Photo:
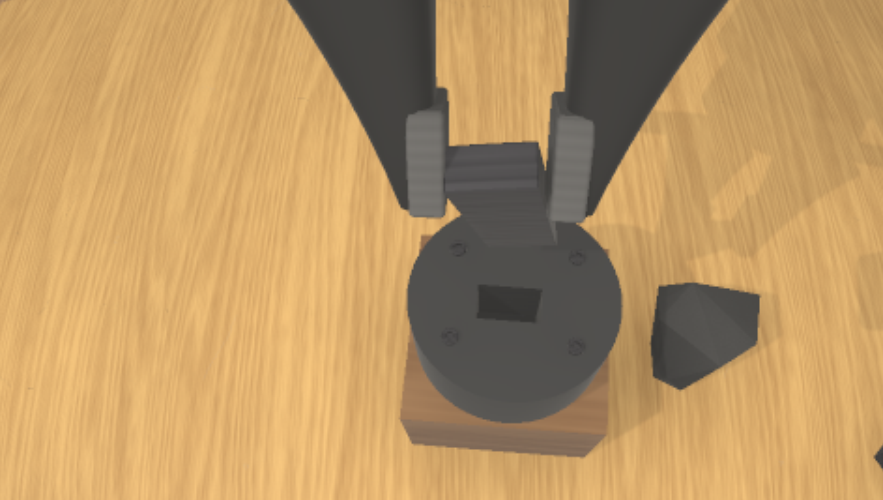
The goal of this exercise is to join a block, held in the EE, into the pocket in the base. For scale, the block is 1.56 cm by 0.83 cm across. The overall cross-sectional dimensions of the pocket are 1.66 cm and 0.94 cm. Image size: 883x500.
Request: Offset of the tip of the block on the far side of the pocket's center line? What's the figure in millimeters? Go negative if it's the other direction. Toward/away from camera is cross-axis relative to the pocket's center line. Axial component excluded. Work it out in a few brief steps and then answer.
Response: Tip at (521, 228), pocket at (509, 303)
Gap along the axis ≈ 21.9 mm
Pushed straight in, it lands at (516, 270)
Its miss has a component of 33.8 px farther from the camera
Scale that way ≈ 3.54 px/mm
Offset = 33.8 / 3.54 = 9.5 mm
So: 9.5
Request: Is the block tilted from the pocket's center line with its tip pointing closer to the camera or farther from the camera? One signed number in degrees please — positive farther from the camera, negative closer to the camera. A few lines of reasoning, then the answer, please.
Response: Tip at (521, 228)
30 mm back along its center line: (502, 190)
If it were straight, that would be at (532, 149)
The difference has a component of 39.2 px closer to the camera
At about 4.35 px/mm, that's 39.2 / 4.35 = 9.0 mm
Its upper end leans asin(9.0 / 30) = 17° that way, so its tip points farther from the camera
So: 17
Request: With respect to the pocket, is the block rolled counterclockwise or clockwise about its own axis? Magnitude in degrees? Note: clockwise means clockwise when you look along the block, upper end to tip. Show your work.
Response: Across its tip, its midline runs from (488, 229) to (556, 227)
Matched to the pocket, that would run from (488, 228) to (556, 229)
So it's rolled about 2° counterclockwise
So: Counterclockwise, 2°
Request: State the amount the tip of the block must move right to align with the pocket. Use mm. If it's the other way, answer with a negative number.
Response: -0.6
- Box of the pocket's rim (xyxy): [475, 284, 542, 323]
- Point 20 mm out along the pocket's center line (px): (514, 268)
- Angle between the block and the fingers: 47°
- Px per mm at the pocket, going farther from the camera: 3.6
